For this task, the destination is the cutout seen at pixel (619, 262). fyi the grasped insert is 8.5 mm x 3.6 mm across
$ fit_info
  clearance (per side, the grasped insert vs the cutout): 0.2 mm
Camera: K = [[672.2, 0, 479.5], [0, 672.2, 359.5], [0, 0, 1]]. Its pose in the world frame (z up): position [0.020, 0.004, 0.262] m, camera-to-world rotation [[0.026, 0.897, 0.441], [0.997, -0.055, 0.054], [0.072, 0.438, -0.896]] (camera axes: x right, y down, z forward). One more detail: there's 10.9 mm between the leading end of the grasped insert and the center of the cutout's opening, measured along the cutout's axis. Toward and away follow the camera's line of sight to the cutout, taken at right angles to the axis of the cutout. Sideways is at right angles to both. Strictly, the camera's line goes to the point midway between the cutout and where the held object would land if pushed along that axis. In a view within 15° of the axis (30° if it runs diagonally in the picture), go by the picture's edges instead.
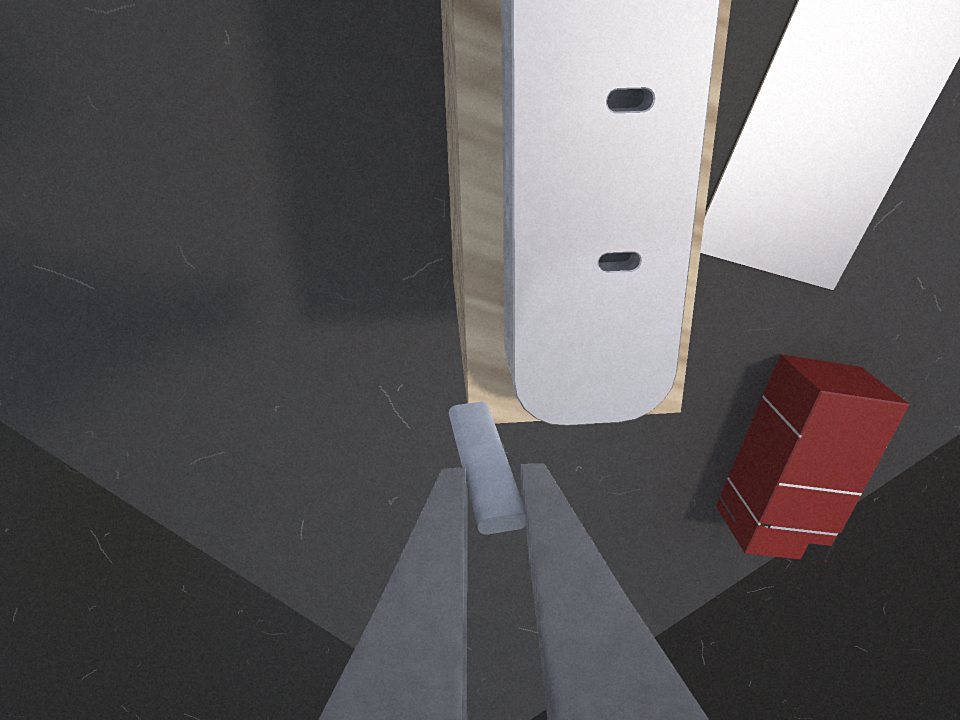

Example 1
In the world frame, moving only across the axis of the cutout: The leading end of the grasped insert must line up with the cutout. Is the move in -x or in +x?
-x
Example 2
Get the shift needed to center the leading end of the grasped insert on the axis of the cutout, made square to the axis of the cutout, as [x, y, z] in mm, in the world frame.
[-27.0, 32.9, 0.0]
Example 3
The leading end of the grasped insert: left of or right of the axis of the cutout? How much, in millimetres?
left, 40 mm
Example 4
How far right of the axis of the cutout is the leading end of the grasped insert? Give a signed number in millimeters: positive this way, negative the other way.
-40
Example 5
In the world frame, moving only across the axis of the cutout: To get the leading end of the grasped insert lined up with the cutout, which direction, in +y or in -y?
+y
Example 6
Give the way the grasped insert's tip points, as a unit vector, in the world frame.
[-0.05, -0.10, -0.99]
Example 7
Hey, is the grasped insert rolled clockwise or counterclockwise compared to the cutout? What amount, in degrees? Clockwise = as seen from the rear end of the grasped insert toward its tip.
counterclockwise, 2°
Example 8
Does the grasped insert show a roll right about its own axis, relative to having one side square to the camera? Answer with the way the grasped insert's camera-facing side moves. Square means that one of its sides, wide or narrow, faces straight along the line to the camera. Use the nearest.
yes
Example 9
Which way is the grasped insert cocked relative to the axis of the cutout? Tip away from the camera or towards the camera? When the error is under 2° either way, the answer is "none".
towards
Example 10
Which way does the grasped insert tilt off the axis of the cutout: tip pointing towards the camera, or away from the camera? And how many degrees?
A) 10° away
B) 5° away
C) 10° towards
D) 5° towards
D
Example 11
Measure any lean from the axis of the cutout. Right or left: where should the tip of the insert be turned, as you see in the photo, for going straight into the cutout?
right
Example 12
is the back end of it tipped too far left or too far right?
right
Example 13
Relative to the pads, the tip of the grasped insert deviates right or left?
left
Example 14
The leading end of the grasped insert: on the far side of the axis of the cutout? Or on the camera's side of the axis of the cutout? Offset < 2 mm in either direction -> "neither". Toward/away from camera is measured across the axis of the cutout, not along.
far side
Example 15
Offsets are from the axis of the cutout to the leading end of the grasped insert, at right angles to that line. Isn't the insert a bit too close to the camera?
No
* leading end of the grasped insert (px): x=468, y=410
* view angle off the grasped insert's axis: 34°
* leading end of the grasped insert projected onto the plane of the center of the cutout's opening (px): x=465, y=385
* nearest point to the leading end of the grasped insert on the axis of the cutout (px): x=634, y=279
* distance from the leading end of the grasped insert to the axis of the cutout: 43 mm
